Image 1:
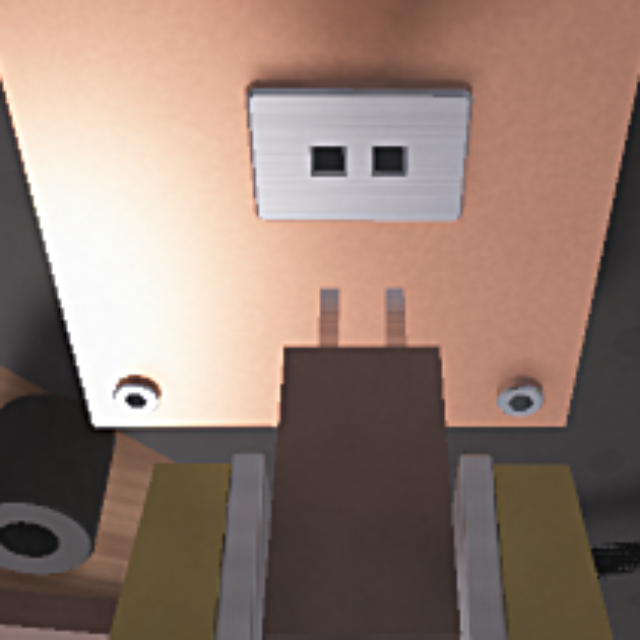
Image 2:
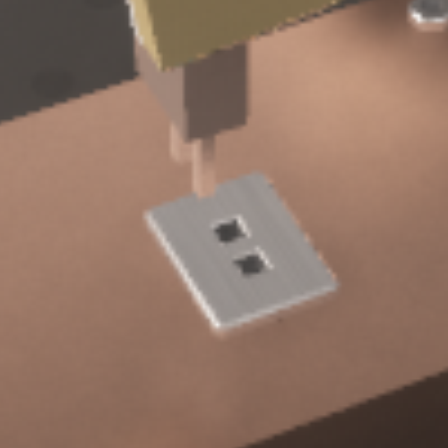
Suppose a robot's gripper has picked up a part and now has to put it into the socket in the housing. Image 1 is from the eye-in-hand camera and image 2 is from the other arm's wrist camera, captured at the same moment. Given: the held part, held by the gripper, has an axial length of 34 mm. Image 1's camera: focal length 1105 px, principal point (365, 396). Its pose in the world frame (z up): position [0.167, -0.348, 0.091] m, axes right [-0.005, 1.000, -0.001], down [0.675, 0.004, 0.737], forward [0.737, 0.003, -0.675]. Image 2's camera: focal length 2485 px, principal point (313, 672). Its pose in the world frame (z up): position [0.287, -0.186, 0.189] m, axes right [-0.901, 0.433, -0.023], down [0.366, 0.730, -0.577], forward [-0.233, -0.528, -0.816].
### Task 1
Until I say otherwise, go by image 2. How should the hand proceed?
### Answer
Tilt the part's rear end 3 deg left, pivoting on its leading end. Shift the part 4.1 mm right and 1.9 mm away from the camera. Then slide it straight in.
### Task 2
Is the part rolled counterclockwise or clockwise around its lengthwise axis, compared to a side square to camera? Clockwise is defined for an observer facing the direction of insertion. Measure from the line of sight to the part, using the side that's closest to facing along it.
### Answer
counterclockwise
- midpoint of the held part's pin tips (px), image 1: (362, 295)
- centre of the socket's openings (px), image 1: (359, 161)
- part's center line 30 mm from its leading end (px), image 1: (361, 613)
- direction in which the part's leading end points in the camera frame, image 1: [0.00, -0.70, 0.71]
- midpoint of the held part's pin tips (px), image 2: (192, 174)
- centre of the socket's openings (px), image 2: (240, 245)
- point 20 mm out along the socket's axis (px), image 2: (230, 89)
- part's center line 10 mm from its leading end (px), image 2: (191, 90)
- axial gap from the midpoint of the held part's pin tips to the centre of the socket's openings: 11.7 mm
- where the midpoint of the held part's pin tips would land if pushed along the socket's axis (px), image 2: (200, 262)
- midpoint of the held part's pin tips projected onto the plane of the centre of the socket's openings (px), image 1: (362, 204)
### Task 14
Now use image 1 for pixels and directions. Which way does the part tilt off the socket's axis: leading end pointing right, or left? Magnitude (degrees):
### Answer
0 deg
